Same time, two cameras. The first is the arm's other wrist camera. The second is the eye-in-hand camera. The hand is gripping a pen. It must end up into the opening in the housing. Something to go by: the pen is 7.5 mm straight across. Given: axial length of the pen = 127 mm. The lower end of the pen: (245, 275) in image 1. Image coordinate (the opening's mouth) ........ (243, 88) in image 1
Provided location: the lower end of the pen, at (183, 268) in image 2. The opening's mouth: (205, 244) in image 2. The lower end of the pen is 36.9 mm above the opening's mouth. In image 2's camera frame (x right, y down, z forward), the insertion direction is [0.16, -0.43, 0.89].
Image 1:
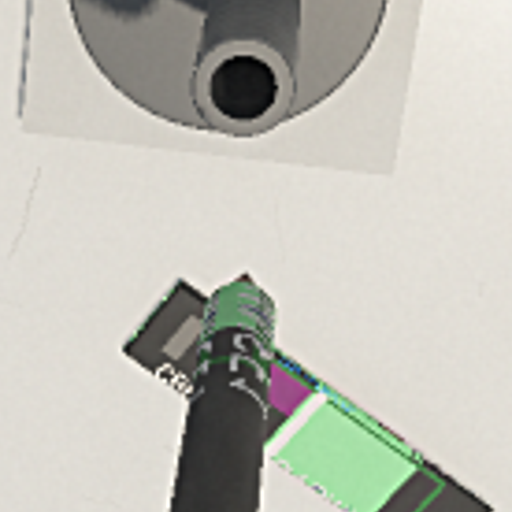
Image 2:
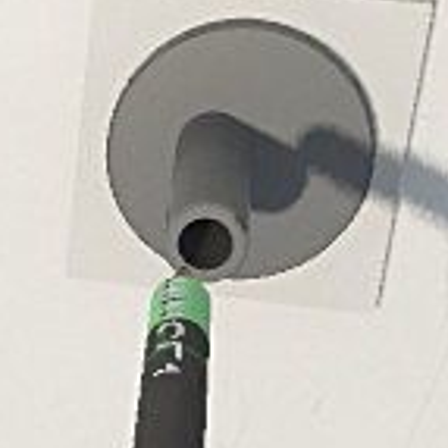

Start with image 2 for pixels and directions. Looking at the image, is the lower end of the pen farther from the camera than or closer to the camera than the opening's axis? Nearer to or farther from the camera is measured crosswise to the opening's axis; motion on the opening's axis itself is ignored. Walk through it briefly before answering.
Image 2: leading end at (183, 268), opening at (205, 244)
Image 1: leading end at (245, 275), opening at (243, 88)
Let g be the gap along the axis, d the offset away from image 2's camera, and s the offset to the right in image 2
s ≈ -2.6 mm
In image 2 it looks 3.3 mm out along the axis: 0.35 g + 0.94 d + 0.01 s = 3.3
In image 1 it looks 20.3 mm out along the axis: 0.29 g - 0.96 d + 0.04 s = 20.3
Solving: g = 36.8 mm, d = -10.1 mm
Answer: Closer
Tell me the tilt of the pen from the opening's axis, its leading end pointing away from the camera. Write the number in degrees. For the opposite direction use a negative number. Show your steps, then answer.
If it were straight, the pen would be seen about 21° from end-on
It's seen about 22° from end-on
Its rear end leans 22 - 21 = 1° farther from the camera, so its leading end points closer to the camera
Answer: -1
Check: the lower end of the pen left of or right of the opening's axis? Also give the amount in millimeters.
2.6 mm left
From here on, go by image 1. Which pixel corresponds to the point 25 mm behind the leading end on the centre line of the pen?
(233, 364)
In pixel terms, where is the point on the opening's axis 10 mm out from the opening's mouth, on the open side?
(239, 112)
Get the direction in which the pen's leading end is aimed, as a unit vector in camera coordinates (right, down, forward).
[0.18, -0.40, 0.90]
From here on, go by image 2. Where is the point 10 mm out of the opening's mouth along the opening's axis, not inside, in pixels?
(203, 268)
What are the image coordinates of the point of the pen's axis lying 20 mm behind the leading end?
(178, 332)
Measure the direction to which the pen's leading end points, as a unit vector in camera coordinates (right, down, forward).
[0.15, -0.44, 0.88]
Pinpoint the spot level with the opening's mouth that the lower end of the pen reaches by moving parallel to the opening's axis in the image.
(194, 178)
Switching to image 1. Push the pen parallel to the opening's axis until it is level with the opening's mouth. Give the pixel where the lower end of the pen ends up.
(256, 167)
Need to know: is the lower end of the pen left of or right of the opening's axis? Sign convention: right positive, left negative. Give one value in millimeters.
2.8
